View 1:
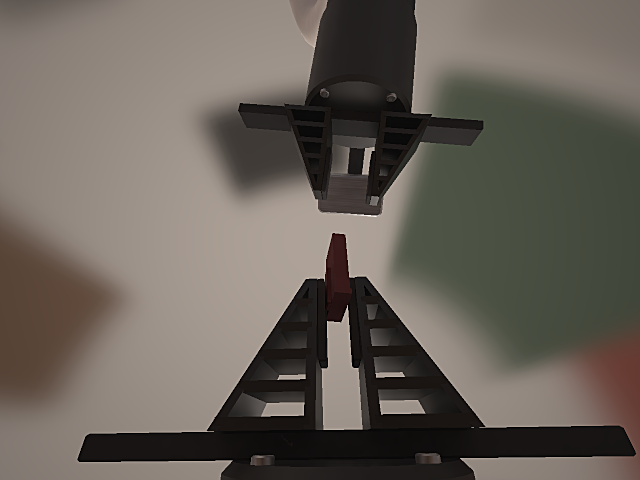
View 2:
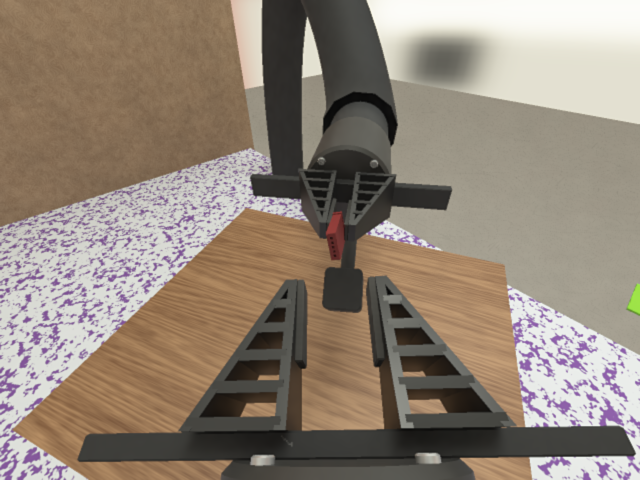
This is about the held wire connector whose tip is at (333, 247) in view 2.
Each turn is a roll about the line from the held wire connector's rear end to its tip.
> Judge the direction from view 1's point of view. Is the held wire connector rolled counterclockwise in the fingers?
No
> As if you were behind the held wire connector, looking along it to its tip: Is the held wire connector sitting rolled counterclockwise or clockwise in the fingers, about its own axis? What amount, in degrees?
Clockwise, 12°
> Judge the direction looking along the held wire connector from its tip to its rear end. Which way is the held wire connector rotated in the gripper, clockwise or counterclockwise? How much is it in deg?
Counterclockwise, 12°
